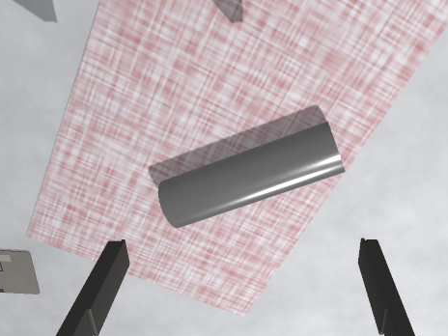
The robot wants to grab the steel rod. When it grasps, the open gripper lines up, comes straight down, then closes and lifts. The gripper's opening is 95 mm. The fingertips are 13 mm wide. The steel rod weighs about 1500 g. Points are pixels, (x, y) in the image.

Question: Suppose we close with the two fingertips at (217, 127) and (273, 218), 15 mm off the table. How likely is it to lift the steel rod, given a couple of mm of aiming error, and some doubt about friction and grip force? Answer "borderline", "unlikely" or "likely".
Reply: borderline
